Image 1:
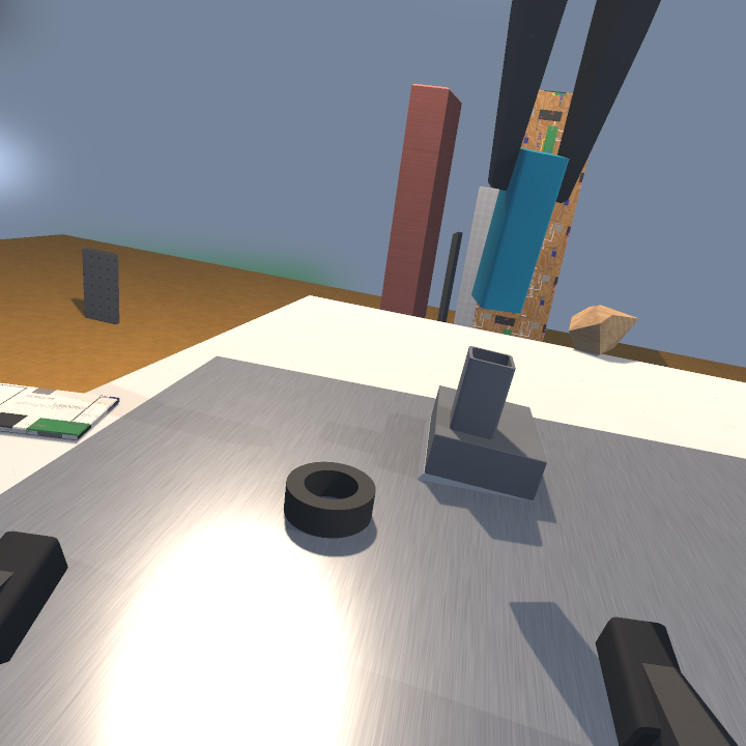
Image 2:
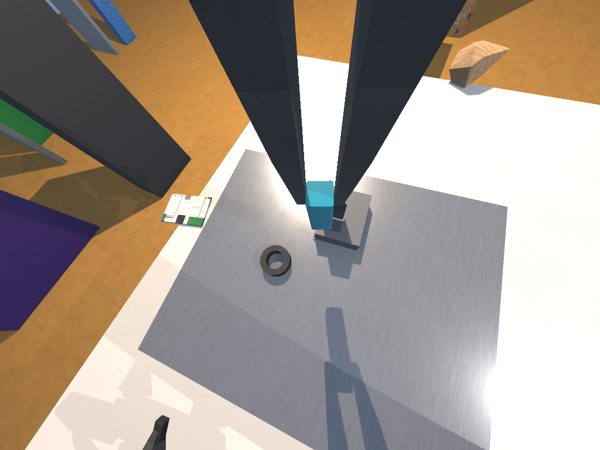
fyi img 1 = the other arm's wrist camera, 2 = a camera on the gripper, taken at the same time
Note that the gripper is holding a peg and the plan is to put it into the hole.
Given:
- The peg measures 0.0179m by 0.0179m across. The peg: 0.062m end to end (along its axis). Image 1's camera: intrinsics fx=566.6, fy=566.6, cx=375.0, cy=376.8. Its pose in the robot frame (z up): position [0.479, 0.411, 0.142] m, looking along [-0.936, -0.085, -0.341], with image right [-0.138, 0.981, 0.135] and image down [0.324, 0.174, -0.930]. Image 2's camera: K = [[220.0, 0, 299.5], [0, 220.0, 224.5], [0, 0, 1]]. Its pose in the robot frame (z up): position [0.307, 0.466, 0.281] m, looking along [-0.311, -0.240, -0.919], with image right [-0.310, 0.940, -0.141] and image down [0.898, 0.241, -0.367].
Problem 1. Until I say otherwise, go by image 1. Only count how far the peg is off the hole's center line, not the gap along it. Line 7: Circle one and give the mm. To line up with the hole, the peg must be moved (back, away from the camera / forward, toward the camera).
Back, away from the camera, 29 mm
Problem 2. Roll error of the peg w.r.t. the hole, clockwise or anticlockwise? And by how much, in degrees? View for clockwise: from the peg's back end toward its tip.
15 degrees anticlockwise
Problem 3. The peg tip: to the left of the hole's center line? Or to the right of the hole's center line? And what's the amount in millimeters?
5 mm left
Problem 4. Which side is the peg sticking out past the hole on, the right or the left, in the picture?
left
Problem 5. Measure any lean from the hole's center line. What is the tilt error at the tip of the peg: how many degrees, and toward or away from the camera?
6° away from the camera
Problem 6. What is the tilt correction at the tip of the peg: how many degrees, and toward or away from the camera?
6° toward the camera
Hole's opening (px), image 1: [491, 356]
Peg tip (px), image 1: [495, 303]
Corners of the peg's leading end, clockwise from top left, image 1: [470, 294], [508, 299], [521, 314], [481, 308]
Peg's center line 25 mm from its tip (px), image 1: [512, 246]
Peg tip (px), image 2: [321, 220]
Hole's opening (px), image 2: [336, 209]
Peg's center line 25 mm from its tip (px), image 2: [321, 211]
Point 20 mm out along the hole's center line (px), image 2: [337, 201]
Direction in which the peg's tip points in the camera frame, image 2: [0.12, 0.26, 0.96]
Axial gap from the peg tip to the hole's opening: 31 mm
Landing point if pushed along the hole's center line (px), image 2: [321, 231]
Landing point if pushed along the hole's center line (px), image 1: [476, 370]
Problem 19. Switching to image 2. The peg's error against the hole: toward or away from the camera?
Toward
